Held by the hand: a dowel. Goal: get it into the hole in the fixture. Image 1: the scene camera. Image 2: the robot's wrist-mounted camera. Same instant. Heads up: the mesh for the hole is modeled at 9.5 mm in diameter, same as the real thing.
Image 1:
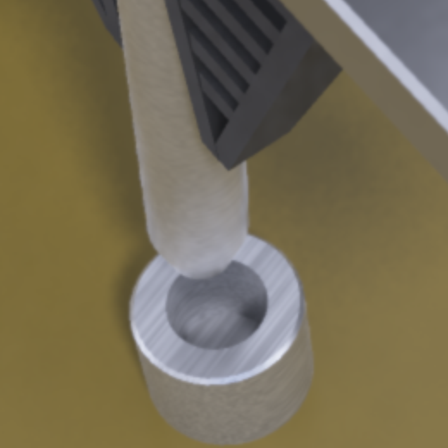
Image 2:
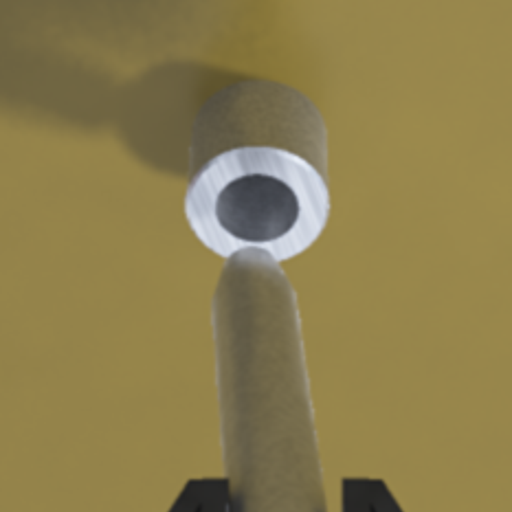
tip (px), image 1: x=200, y=248
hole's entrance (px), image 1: x=216, y=303
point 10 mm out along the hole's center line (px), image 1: x=205, y=249
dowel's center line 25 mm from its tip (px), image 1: x=188, y=112
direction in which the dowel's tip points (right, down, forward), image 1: [-0.03, 0.50, 0.86]
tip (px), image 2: x=250, y=269
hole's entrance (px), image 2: x=257, y=208
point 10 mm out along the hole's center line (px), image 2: x=255, y=270
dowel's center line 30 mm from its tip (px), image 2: x=275, y=500
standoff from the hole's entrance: 9.5 mm
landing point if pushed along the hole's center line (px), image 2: x=251, y=210
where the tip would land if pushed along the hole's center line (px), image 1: x=211, y=300

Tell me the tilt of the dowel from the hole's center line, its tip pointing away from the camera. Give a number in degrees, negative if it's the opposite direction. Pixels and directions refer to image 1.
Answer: 5

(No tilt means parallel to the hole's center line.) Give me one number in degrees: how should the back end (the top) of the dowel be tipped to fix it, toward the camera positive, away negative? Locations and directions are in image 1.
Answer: -5°

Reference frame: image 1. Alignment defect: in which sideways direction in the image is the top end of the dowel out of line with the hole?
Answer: Right

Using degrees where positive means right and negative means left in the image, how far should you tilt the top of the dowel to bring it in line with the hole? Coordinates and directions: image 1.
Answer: -3°

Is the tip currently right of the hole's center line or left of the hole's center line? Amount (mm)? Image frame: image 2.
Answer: left, 0.6 mm

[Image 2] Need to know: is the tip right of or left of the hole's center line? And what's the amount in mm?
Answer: left, 0.6 mm

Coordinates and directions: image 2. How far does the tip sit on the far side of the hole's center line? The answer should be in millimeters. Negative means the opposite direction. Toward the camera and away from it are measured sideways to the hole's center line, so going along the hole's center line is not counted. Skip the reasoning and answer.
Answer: 0.2
